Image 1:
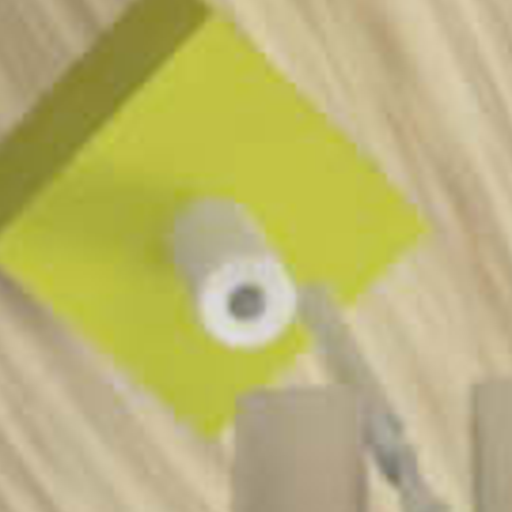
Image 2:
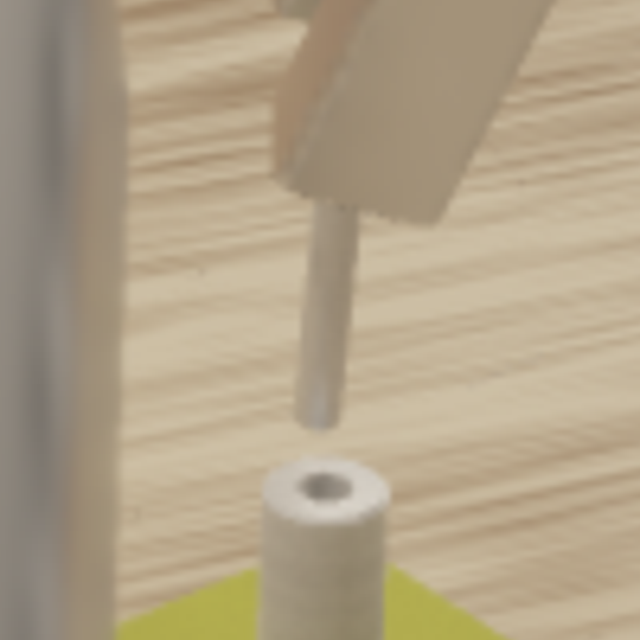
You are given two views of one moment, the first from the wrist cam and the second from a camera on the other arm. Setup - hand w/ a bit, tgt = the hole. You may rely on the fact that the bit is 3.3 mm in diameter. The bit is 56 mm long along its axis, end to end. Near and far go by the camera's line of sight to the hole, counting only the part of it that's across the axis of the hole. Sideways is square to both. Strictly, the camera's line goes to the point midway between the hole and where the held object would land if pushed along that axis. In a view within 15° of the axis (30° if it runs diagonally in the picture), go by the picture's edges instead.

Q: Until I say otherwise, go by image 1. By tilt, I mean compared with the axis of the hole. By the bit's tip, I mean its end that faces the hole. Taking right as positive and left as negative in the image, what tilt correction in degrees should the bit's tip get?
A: -2°
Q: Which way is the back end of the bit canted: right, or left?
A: It's canted left.
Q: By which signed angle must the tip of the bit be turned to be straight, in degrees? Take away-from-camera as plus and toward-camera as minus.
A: +2°
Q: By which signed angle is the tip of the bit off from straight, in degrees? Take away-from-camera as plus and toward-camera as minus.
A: -2°
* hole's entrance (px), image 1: (246, 304)
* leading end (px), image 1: (311, 296)
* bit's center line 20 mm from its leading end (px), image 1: (367, 402)
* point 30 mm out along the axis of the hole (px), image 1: (328, 454)
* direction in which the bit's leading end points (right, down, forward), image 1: [-0.18, -0.49, 0.86]
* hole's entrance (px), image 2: (325, 487)
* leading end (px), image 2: (315, 422)
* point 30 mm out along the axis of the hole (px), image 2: (341, 86)
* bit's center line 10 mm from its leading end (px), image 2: (328, 294)
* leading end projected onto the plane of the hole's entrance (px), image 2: (315, 445)
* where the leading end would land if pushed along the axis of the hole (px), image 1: (306, 288)
